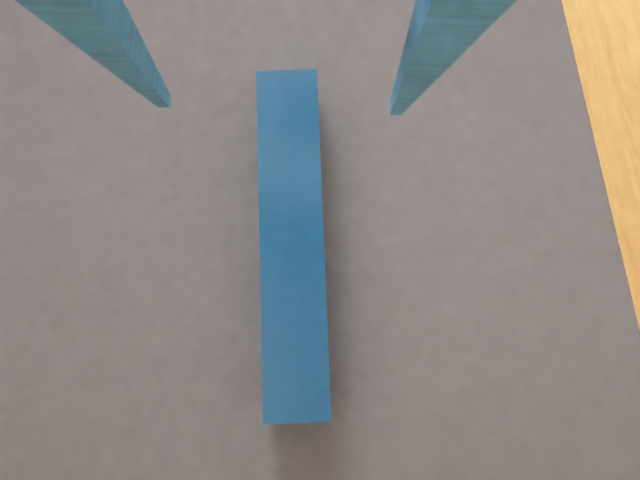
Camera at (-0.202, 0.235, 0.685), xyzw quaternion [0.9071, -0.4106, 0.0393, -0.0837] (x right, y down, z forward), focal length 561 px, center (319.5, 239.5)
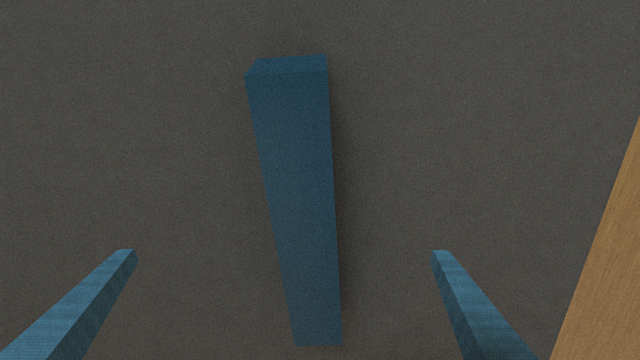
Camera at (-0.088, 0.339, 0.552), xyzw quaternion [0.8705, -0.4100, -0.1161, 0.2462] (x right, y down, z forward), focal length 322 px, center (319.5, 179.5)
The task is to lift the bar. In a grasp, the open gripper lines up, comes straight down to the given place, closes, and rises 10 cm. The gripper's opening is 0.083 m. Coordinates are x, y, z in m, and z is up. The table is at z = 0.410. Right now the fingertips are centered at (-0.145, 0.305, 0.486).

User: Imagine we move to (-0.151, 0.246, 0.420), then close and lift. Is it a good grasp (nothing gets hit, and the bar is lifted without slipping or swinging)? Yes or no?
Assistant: No

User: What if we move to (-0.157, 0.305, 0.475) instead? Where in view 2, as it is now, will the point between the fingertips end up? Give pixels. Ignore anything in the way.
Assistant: (265, 252)

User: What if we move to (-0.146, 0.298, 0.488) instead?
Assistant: (299, 273)

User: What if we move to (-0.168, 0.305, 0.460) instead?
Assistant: (254, 239)

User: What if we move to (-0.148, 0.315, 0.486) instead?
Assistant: (245, 243)
